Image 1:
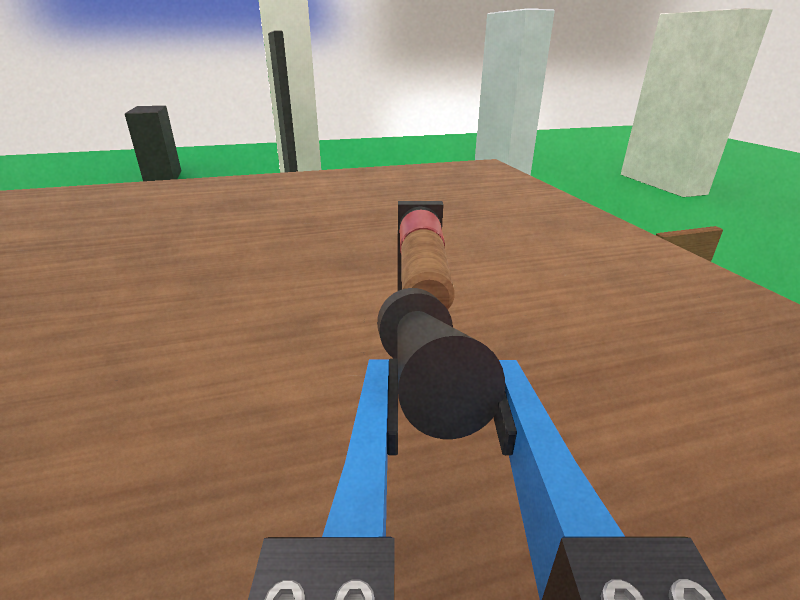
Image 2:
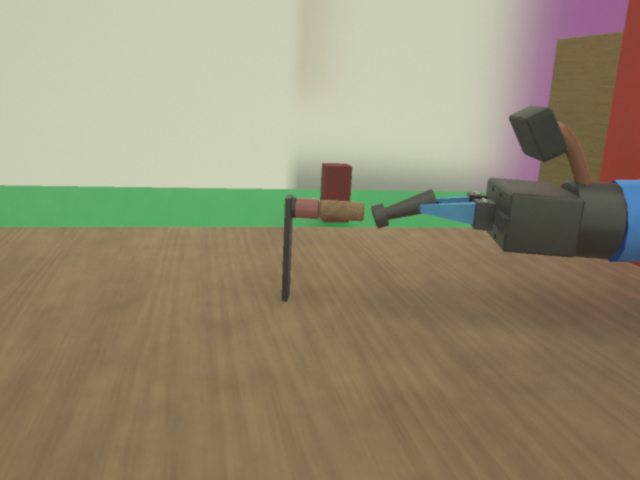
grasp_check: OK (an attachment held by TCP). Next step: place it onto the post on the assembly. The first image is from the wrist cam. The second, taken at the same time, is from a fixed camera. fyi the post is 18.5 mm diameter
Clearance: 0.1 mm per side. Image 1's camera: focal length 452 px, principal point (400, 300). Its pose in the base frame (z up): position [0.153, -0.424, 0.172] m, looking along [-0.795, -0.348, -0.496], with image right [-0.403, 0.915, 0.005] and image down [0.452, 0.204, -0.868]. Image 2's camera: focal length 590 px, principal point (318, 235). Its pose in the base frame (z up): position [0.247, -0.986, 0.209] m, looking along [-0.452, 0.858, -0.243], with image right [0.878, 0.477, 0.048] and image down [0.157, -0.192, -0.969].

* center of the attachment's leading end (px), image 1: (411, 321)
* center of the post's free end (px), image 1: (428, 298)
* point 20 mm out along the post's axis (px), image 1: (432, 330)
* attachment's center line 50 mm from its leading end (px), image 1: (442, 372)
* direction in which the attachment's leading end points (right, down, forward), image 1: [-0.11, -0.18, 0.98]
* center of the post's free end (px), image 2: (364, 212)
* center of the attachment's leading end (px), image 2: (374, 217)
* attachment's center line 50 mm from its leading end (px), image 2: (424, 202)
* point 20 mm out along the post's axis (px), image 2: (385, 213)
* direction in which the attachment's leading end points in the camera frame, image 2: [-0.96, 0.28, 0.03]
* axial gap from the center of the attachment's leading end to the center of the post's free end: 9.8 mm
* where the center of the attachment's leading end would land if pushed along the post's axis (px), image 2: (364, 216)
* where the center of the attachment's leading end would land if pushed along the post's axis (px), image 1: (410, 306)

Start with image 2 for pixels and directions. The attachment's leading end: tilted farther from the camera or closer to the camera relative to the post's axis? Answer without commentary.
closer

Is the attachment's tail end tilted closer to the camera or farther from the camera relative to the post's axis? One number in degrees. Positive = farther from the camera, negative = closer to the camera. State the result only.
2

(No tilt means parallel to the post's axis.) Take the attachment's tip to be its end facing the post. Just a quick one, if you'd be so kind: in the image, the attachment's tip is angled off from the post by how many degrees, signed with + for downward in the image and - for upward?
+20°

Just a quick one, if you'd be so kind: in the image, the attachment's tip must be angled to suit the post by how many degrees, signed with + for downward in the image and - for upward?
-20°

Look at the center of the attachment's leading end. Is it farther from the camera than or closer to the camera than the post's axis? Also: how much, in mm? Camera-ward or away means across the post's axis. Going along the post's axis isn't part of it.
closer, 5.3 mm

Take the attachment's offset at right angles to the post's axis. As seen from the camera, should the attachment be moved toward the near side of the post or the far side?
far

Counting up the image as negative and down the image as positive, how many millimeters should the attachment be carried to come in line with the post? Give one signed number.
-4.7 mm

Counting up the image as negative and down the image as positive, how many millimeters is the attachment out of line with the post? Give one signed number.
+4.7 mm
